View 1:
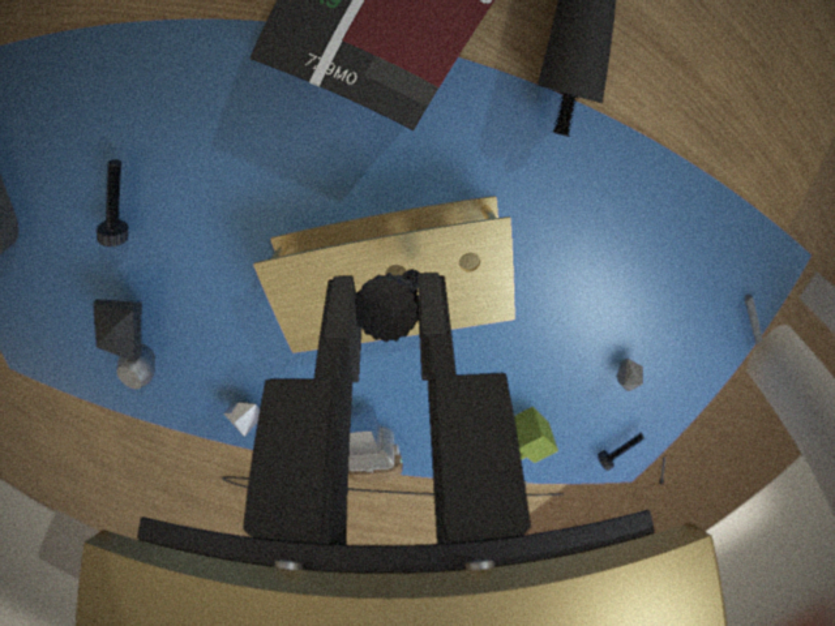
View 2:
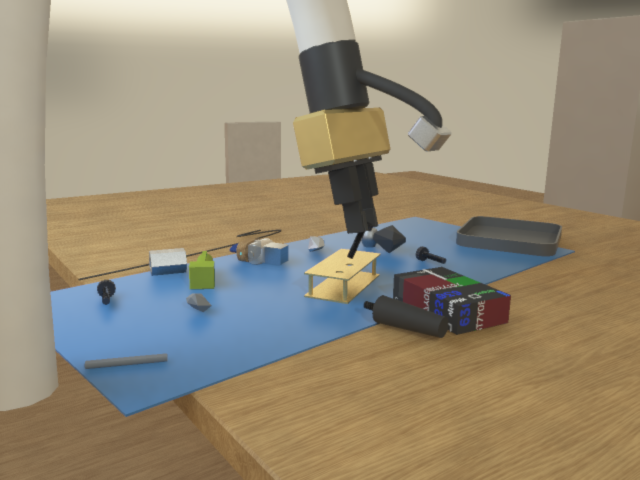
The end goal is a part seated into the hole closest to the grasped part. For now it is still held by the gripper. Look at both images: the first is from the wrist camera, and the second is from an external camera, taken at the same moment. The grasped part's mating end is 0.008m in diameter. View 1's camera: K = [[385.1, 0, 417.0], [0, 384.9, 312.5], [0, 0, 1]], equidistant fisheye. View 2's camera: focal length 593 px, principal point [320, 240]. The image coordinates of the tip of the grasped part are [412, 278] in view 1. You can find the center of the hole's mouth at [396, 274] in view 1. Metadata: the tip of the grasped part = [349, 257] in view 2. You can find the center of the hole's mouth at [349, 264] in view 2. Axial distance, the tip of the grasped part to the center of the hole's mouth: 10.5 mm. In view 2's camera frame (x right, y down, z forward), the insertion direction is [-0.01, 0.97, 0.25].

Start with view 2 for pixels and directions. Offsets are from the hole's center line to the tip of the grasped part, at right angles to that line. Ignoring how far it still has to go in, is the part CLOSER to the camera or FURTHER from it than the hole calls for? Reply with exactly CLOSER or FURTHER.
CLOSER
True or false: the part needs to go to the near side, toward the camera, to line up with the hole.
False
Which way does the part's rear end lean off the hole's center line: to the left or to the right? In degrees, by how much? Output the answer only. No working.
right, 22 deg
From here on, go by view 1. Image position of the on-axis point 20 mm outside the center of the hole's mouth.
[395, 300]
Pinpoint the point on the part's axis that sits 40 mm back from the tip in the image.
[387, 307]
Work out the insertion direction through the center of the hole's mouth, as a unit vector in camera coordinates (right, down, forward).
[-0.04, -0.58, 0.81]
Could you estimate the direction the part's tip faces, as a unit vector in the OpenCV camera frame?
[0.17, -0.29, 0.94]
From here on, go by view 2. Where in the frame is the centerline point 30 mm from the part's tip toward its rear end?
[360, 233]
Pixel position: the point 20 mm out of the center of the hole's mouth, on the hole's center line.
[350, 247]
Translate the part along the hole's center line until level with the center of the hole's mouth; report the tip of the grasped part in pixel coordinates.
[349, 266]
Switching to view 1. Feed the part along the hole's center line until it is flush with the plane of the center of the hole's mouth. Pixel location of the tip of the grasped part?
[412, 265]
